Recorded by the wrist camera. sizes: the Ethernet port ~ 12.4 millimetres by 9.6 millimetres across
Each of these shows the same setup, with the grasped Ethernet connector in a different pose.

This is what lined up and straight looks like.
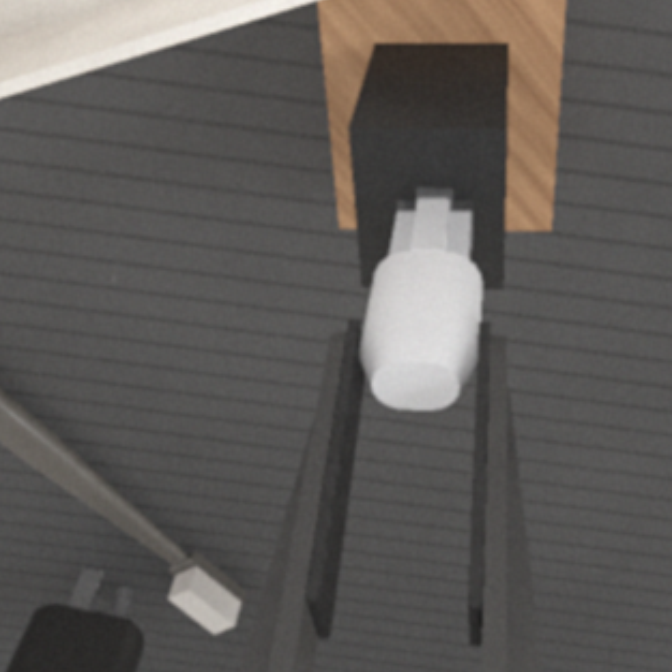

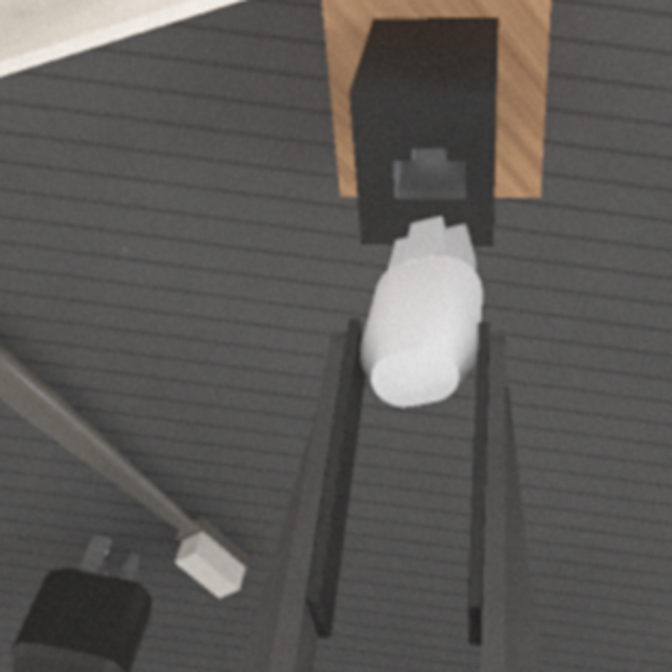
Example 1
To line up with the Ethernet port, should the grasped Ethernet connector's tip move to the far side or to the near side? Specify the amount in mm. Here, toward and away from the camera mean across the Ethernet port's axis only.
Near side, 3 mm
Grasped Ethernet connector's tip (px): (435, 249)

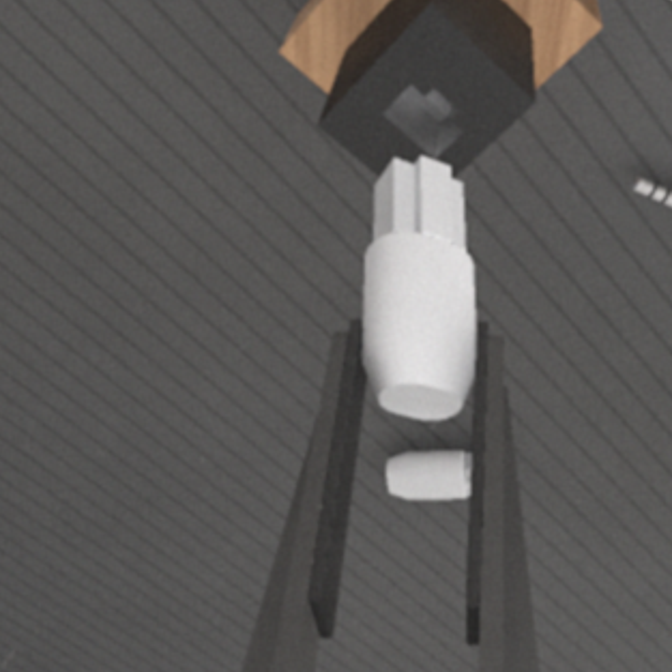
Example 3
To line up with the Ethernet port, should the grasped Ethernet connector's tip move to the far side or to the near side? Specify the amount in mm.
Far side, 1 mm
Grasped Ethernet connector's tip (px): (418, 182)
